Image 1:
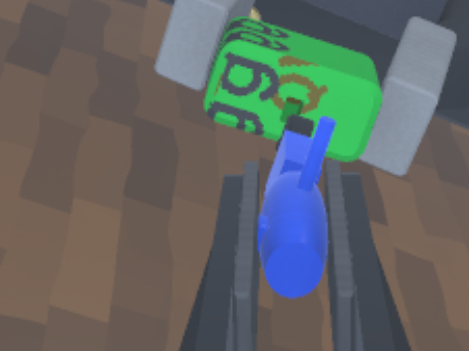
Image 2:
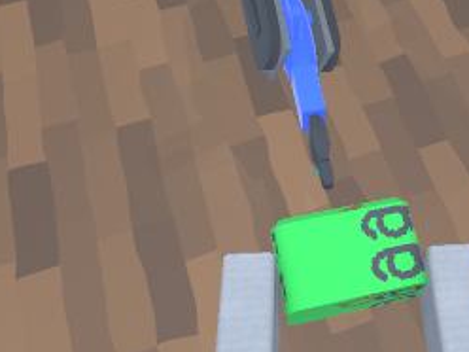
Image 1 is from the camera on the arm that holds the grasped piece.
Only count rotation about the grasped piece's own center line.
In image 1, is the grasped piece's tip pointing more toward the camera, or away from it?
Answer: away

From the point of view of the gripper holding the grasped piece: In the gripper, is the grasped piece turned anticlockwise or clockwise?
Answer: clockwise
